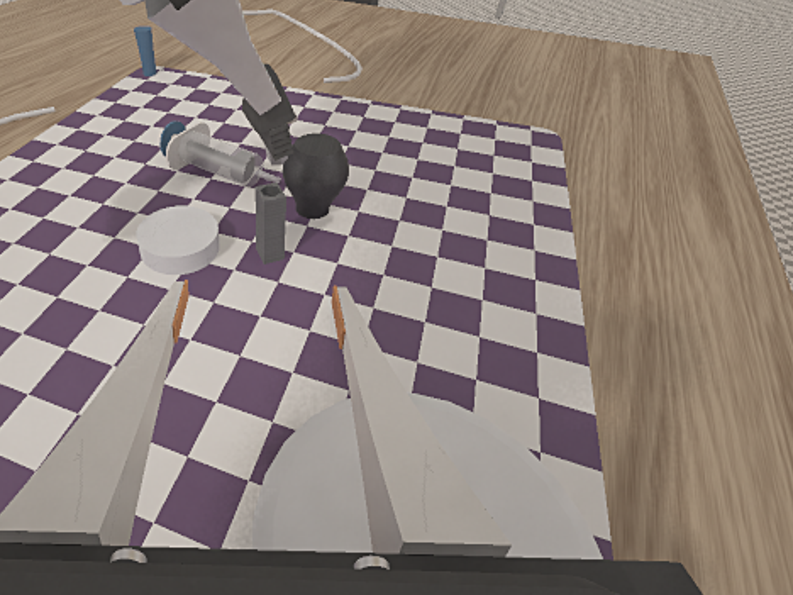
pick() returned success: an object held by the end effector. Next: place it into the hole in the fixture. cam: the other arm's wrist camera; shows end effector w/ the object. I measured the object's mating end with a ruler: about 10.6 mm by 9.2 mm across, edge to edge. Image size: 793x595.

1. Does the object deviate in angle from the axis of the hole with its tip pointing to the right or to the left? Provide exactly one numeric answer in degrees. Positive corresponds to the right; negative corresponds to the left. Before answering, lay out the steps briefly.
Tip at [277, 159]
20 mm back along its center line: [271, 127]
If it were straight, that would be at [278, 122]
The difference has a component of 7.1 px to the left
At about 2.07 px/mm, that's 7.1 / 2.07 = 3.4 mm
Its upper end leans asin(3.4 / 20) = 10° that way, so its tip points to the right
=> 10

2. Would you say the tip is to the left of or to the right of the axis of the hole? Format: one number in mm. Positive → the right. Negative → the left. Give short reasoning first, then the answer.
Tip at [277, 159], hole at [270, 191]
Gap along the axis ≈ 14.9 mm
Pushed straight in, it lands at [277, 183]
Its miss has a component of 6.7 px to the right
Scale that way ≈ 1.88 px/mm
Offset = 6.7 / 1.88 = 3.6 mm
=> 3.6

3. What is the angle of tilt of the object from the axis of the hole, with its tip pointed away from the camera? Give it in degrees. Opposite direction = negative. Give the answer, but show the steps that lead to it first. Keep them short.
If it were straight, the object would be seen about 59° from end-on
It's seen about 49° from end-on
Its upper end leans 59 - 49 = 10° nearer to the camera, so its tip points further from the camera
=> 10

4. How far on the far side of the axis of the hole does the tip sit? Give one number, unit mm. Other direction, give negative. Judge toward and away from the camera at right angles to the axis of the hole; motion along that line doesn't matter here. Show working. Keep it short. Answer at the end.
Tip at [277, 159], hole at [270, 191]
Gap along the axis ≈ 14.9 mm
Pushed straight in, it lands at [277, 183]
Its miss has a component of 7.5 px further from the camera
Scale that way ≈ 1.07 px/mm
Offset = 7.5 / 1.07 = 7.0 mm
=> 7.0

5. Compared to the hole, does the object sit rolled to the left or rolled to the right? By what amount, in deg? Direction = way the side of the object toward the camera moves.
Hard to tell from this view: somewhere between 13 degrees left and 22 degrees right. I'd look again from closer, or from another side.

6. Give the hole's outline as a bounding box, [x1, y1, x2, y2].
[260, 185, 280, 196]

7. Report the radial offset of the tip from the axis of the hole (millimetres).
7.9 mm
